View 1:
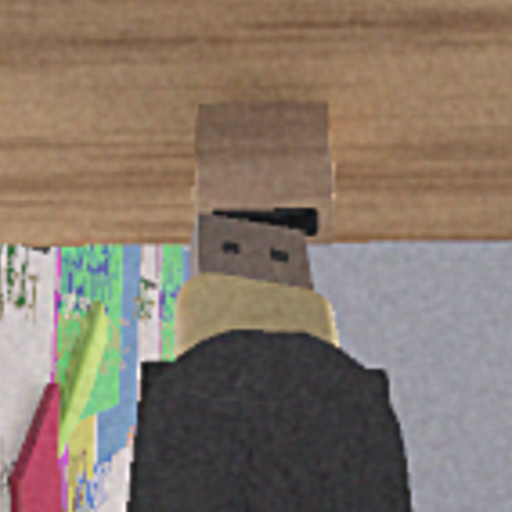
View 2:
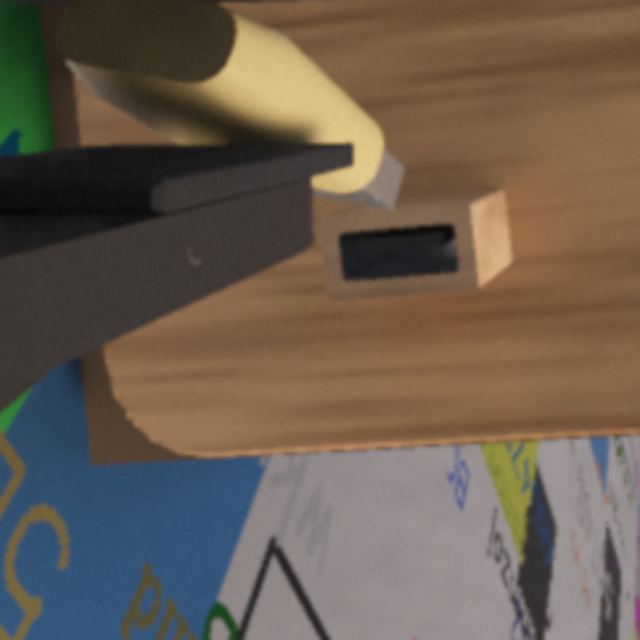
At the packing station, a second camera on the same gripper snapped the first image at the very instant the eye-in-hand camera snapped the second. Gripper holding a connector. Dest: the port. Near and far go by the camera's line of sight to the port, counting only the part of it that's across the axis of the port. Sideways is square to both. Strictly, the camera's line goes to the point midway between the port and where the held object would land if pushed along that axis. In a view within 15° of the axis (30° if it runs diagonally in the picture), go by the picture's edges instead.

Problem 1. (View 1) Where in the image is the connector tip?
(247, 237)
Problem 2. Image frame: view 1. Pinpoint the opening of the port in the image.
(264, 222)
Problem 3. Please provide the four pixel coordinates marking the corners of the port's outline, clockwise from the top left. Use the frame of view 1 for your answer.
(209, 209), (318, 207), (318, 235), (211, 237)
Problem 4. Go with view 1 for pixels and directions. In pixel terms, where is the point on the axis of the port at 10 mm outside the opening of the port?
(264, 296)
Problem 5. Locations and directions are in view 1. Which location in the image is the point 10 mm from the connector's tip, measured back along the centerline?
(252, 295)
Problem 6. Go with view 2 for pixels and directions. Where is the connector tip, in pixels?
(341, 177)
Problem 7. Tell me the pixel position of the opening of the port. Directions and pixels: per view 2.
(398, 252)
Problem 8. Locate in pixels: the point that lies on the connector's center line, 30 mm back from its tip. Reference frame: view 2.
(207, 78)
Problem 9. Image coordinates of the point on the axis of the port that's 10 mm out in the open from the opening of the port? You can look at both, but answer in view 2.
(364, 270)
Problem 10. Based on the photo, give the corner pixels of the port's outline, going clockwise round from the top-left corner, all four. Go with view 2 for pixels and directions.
(337, 232), (454, 222), (459, 272), (343, 282)
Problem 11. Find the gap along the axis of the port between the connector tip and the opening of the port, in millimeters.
8.7 mm
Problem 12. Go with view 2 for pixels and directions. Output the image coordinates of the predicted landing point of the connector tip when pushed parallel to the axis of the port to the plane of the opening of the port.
(372, 169)
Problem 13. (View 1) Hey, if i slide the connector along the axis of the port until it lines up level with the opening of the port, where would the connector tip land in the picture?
(247, 174)
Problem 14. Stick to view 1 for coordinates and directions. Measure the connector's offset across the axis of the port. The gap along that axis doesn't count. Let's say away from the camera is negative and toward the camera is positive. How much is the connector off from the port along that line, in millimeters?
+8.9 mm
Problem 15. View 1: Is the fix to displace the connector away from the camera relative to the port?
Yes
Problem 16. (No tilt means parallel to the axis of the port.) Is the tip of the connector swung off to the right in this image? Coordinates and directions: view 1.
No.
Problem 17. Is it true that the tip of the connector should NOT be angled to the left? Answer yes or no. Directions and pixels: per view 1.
yes
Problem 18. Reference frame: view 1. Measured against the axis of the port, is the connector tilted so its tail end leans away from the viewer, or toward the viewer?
Toward
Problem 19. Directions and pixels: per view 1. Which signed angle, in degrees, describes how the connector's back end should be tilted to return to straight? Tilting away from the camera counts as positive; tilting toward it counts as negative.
+19°
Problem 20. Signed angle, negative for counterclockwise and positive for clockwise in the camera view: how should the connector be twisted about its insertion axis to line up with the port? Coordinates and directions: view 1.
-16°
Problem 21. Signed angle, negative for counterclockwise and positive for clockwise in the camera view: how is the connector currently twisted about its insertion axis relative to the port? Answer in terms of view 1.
16°
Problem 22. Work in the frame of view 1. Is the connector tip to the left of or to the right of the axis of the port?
Left
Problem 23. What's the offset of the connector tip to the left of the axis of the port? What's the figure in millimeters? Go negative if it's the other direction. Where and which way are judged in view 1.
2.0
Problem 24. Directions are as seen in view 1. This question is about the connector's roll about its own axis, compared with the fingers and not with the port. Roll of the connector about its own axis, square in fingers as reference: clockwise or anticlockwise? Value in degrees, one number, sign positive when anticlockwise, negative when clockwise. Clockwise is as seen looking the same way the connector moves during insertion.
-11
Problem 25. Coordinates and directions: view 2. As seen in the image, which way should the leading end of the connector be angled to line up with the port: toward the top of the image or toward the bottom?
top
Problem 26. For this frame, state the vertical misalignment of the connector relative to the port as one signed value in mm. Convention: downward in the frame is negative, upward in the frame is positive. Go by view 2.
+9.1 mm
